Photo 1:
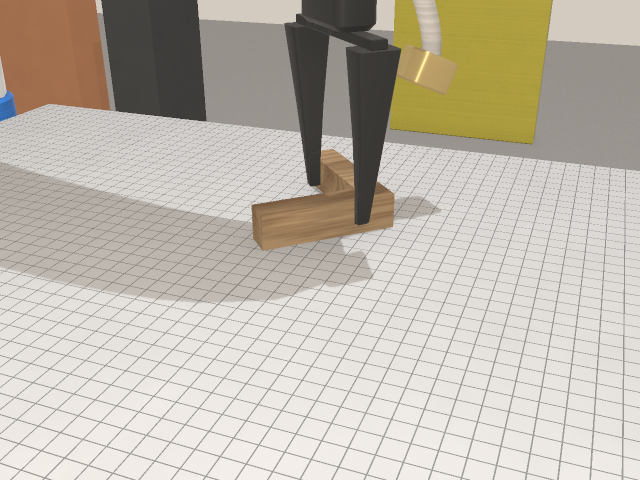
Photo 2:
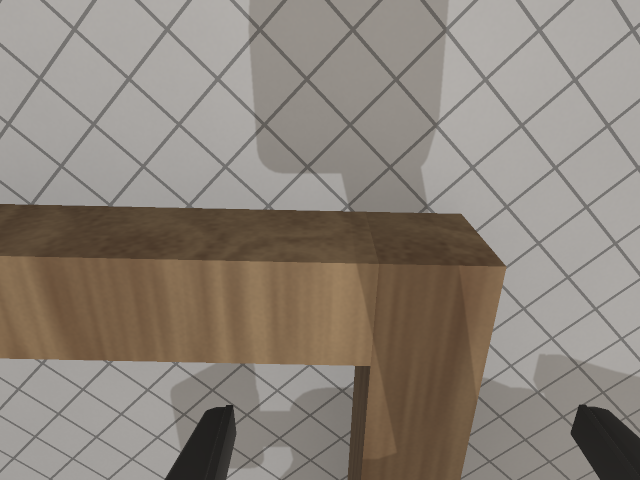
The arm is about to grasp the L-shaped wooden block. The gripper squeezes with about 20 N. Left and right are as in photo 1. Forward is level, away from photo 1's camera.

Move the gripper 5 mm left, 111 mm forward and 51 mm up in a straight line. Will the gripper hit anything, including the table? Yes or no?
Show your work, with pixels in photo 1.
Path of the gripper's tip: (336, 203) to (327, 90)
Height above the table: 20 mm to 71 mm
Nothing is in the way.
Answer: No
